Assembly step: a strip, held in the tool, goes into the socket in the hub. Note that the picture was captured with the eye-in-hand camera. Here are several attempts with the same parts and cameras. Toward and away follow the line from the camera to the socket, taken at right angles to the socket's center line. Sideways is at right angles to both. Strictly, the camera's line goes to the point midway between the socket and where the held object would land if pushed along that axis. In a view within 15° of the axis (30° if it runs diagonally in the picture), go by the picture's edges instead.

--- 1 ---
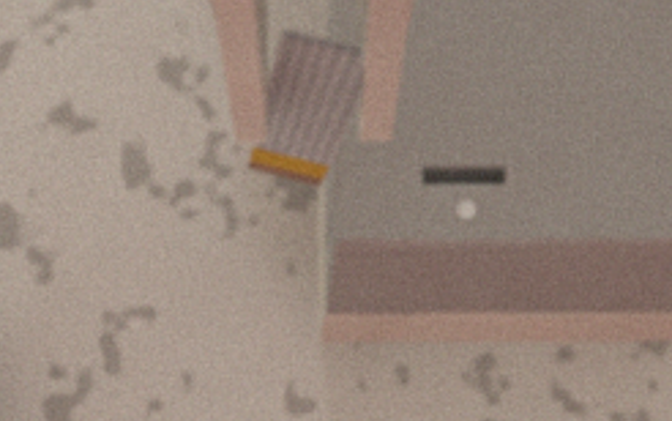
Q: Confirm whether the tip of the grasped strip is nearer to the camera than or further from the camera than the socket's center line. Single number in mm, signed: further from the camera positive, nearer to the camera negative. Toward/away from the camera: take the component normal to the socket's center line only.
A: -4

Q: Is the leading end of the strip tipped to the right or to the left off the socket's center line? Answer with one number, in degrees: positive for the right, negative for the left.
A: -5
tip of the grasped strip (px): (284, 173)
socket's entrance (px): (464, 175)
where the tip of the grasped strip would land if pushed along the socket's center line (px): (284, 178)

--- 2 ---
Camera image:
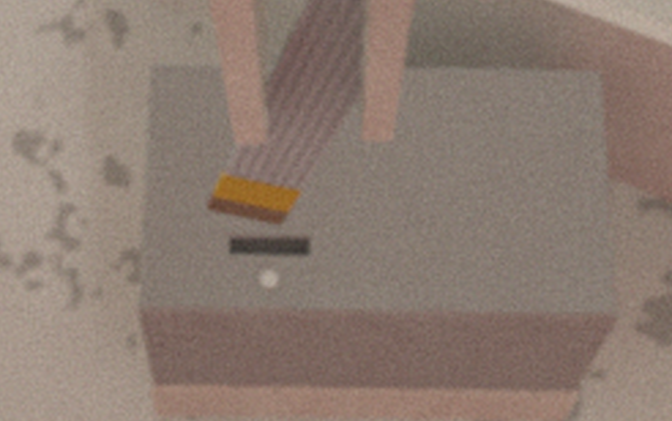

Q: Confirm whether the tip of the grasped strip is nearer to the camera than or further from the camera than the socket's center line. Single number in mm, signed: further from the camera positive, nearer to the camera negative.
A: 1

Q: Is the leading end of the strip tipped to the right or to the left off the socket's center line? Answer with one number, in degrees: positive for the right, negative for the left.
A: -12
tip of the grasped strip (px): (244, 213)
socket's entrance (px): (269, 245)
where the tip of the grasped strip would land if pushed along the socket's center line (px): (245, 239)

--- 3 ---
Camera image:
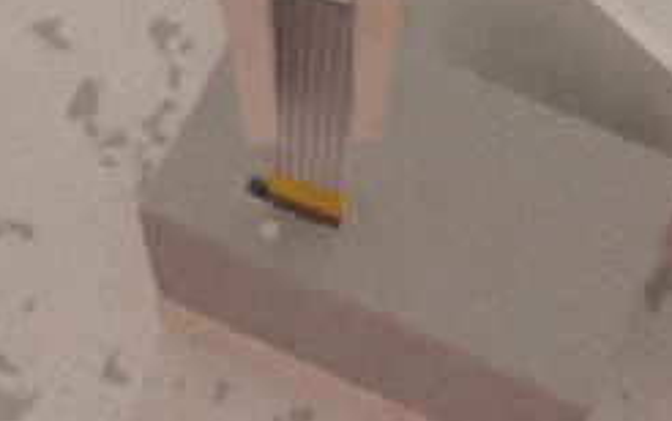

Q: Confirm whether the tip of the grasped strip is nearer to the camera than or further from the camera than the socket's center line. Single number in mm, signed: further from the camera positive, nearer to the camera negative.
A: -2

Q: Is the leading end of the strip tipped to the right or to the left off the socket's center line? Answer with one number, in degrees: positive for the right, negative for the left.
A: -1
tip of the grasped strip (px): (305, 212)
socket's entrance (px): (286, 199)
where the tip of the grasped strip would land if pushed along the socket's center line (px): (305, 213)

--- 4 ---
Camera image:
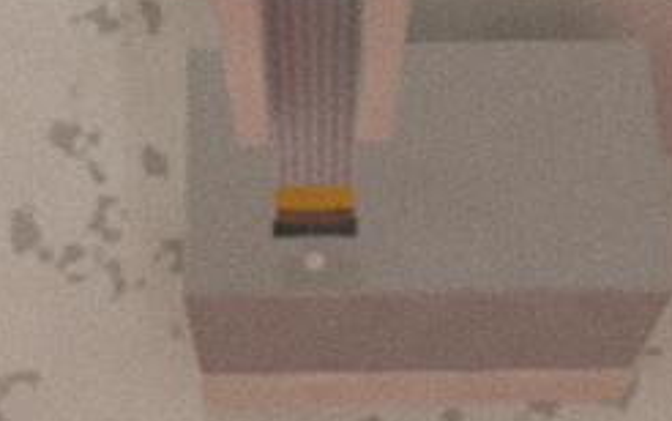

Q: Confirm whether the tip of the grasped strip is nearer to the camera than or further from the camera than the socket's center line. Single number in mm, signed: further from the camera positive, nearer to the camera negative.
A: 0

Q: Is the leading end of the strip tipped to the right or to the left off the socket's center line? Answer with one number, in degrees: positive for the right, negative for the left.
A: 0
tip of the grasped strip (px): (314, 217)
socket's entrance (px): (315, 227)
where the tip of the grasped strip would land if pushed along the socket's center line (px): (315, 227)

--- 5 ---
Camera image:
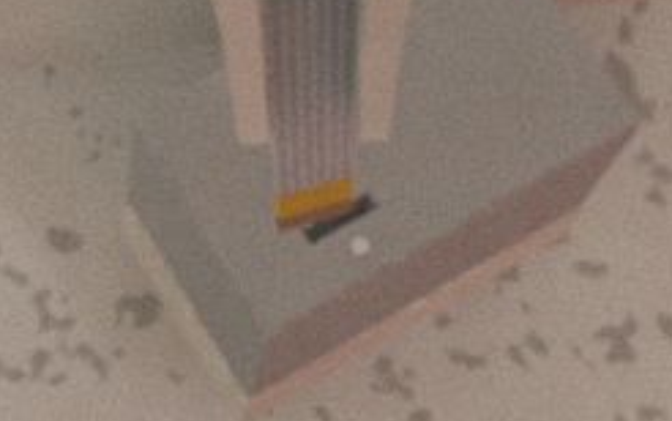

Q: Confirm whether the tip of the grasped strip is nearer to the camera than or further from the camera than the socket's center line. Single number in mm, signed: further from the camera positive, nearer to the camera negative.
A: -5

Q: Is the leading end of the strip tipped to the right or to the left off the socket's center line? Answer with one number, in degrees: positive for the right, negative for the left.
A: 7
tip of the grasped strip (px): (314, 217)
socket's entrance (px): (340, 217)
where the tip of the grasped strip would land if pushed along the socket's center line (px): (304, 248)

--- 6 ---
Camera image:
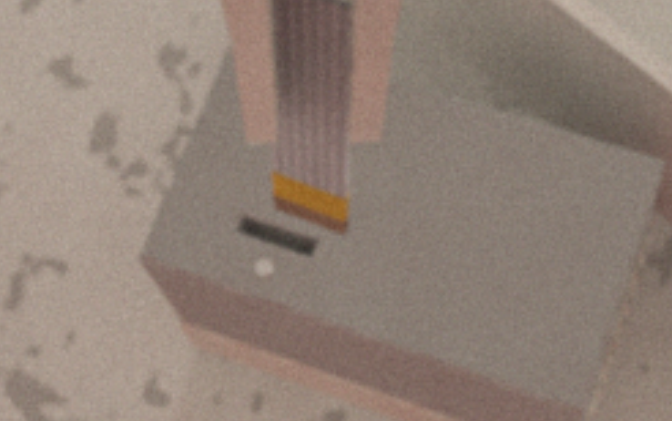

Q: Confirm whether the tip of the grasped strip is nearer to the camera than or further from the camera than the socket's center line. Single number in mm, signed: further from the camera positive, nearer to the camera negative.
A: -3

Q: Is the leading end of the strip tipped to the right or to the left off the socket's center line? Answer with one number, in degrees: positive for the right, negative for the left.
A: -7
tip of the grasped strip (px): (311, 217)
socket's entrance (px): (277, 235)
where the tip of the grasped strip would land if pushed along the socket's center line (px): (320, 245)
